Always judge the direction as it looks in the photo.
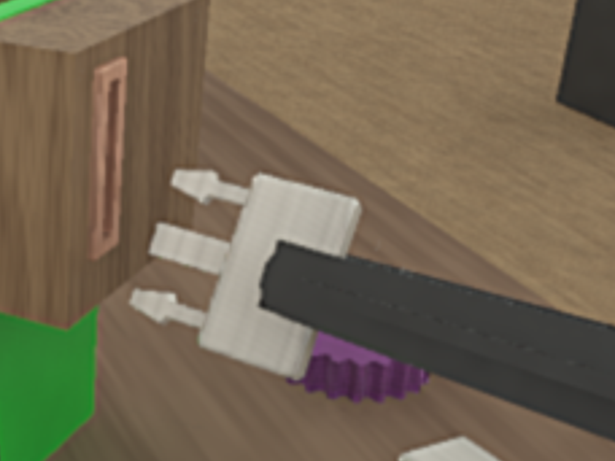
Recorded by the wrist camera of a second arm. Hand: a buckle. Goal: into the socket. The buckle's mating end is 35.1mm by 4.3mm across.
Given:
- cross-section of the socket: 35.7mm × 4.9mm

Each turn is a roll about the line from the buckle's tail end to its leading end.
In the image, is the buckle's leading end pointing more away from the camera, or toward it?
away
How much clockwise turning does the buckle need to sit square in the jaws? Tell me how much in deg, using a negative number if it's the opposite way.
-9
